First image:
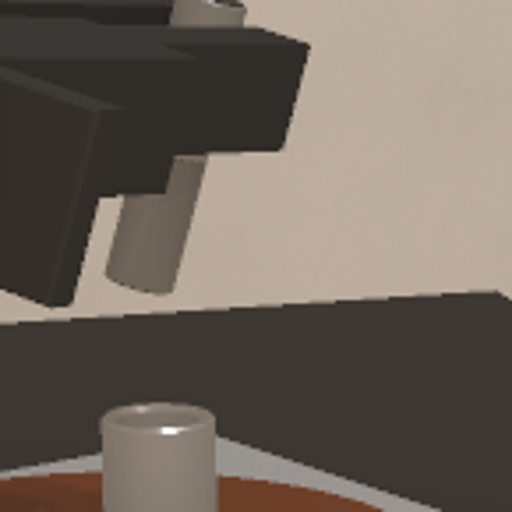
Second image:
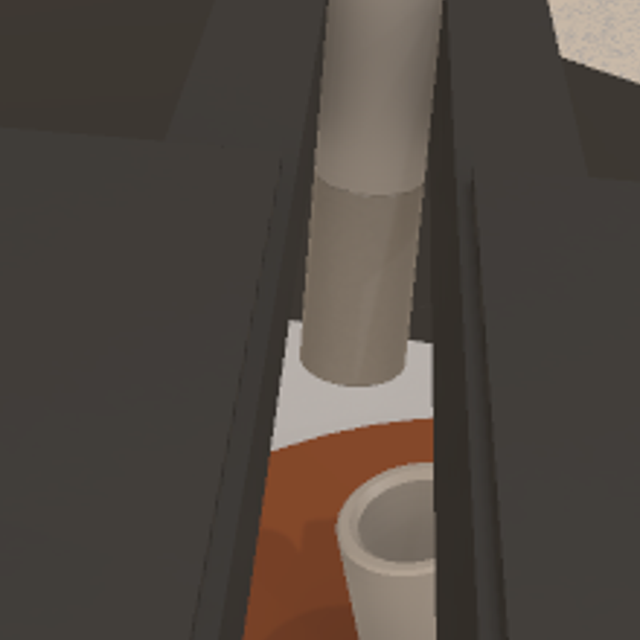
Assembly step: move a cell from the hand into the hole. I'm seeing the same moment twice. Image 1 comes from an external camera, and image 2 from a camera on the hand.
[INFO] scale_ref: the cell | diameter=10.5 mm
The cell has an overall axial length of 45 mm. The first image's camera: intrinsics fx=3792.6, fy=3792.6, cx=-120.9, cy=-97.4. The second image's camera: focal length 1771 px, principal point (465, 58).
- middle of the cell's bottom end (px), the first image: (138, 284)
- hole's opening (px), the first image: (158, 416)
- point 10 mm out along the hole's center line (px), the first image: (156, 349)
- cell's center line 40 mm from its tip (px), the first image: (206, 23)
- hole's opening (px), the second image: (415, 514)
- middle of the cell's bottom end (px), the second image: (352, 362)
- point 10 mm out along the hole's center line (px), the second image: (401, 438)
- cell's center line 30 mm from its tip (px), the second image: (378, 79)
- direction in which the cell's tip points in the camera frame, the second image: [-0.10, 0.94, 0.33]
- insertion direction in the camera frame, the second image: [0.13, 0.88, 0.46]
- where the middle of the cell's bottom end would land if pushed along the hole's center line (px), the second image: (381, 509)
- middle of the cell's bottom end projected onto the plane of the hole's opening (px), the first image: (141, 411)
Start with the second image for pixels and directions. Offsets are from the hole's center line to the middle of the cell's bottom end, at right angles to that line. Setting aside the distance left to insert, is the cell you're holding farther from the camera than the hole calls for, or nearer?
Farther
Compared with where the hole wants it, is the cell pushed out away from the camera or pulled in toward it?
Pushed out
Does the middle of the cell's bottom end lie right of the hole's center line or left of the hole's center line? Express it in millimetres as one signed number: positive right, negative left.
-3.4
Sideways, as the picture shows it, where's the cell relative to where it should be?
Too far left
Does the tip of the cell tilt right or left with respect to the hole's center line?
left
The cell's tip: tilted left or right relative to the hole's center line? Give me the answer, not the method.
left
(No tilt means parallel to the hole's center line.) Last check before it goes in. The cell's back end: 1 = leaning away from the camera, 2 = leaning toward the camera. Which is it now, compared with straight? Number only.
1
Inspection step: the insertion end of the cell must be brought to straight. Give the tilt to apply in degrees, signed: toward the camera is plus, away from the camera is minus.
-6.3°
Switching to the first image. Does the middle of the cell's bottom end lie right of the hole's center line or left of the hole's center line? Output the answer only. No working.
left
